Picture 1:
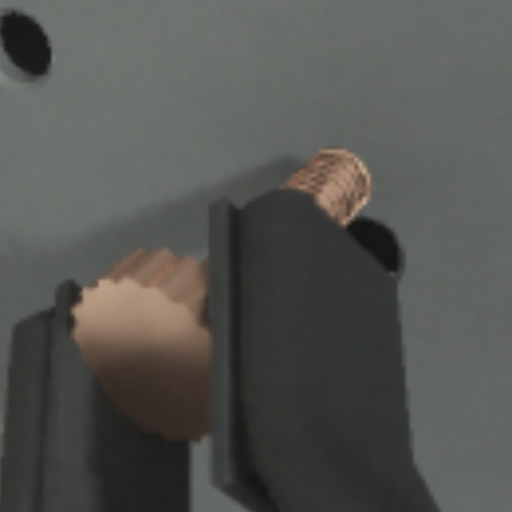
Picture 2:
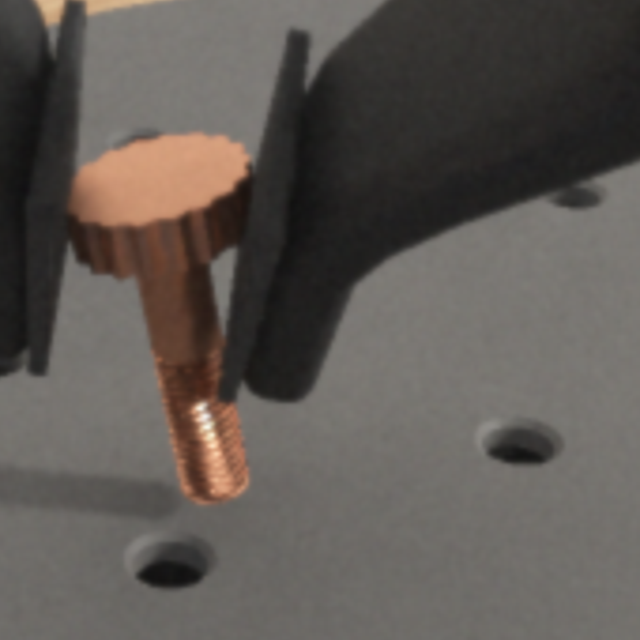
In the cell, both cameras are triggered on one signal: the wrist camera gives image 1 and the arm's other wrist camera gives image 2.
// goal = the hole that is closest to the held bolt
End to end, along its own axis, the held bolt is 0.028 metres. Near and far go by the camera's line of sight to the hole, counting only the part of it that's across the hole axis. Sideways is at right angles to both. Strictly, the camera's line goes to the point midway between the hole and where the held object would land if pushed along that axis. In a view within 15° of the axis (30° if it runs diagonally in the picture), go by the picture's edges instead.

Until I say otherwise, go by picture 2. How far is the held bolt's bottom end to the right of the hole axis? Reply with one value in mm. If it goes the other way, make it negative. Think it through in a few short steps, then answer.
Tip at [215, 485], hole at [170, 559]
Gap along the axis ≈ 2.3 mm
Pushed straight in, it lands at [214, 506]
Its miss has a component of 42.2 px to the right
Scale that way ≈ 11.69 px/mm
Offset = 42.2 / 11.69 = 3.6 mm
Answer: 3.6

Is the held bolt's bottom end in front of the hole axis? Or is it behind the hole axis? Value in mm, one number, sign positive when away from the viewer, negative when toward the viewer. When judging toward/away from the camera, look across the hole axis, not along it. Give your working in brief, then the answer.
Picture 2: tip at [215, 485], hole at [170, 559]
Picture 1: tip at [341, 178], hole at [362, 256]
Let g be the gap along the axis, d the offset away from picture 2's camera, and s the offset to the right in picture 2
s ≈ 3.6 mm
In picture 2 it looks 6.4 mm out along the axis: 0.78 g + 0.62 d - 0.01 s = 6.4
In picture 1 it looks -5.3 mm across the axis (right is positive): -0.91 d + 0.42 s = -5.3
Solving: g = 2.3 mm, d = 7.5 mm
Answer: 7.5

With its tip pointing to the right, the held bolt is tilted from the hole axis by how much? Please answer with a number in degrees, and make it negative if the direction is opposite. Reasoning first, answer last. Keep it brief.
Tip at [215, 485]
20 mm back along its center line: [174, 278]
If it were straight, that would be at [226, 274]
The difference has a component of 52.1 px to the left
At about 12.9 px/mm, that's 52.1 / 12.9 = 4.0 mm
Its back end leans asin(4.0 / 20) = 12° that way, so its tip points to the right
Answer: 12
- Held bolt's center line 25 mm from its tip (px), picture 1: [176, 338]
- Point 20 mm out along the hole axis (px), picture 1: [278, 368]
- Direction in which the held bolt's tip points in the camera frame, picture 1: [0.58, -0.59, 0.57]
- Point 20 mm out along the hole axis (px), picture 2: [176, 350]
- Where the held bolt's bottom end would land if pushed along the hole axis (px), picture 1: [351, 167]

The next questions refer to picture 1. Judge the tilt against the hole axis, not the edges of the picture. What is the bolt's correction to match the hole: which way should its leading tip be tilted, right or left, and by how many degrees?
Left, 4 degrees

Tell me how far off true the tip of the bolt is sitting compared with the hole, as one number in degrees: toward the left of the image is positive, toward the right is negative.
-4°

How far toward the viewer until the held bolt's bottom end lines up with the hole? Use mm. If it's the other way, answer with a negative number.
-6.2

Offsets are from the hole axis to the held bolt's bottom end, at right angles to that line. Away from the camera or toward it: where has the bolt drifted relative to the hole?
Toward it
